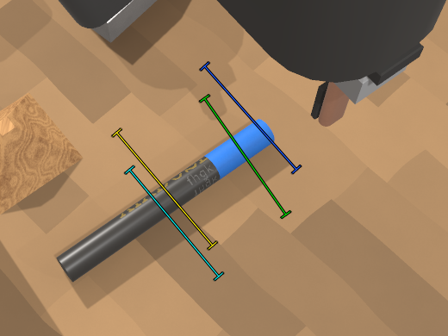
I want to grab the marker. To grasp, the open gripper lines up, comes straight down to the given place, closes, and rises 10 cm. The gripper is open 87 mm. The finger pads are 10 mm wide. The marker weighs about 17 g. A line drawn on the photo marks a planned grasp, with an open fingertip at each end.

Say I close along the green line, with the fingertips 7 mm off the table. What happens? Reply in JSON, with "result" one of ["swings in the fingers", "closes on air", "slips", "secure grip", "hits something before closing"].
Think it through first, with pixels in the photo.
Open fingertips: (204, 98) and (285, 214)
Way in: clear.
The fingers overlap it by 9 mm from their tips.
Width at the pads: 16 mm
Once gripped, the pads press on it head-on.
Weight: about 17 g
Center of mass: (169, 197), 51 mm horizontally from the middle of where it's gripped
The pads can hold that.
Answer: {"result": "secure grip"}
